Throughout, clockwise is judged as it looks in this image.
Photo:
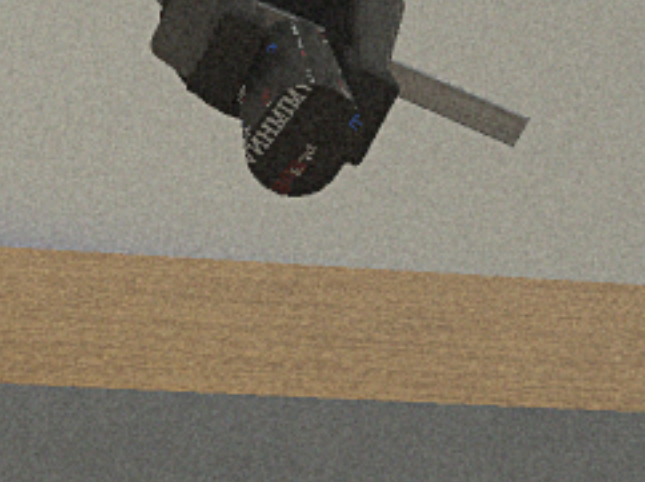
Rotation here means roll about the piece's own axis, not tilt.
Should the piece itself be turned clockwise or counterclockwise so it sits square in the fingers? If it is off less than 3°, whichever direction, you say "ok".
counterclockwise
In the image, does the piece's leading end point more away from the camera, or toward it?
toward
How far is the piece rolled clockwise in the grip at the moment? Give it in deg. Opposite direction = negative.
9
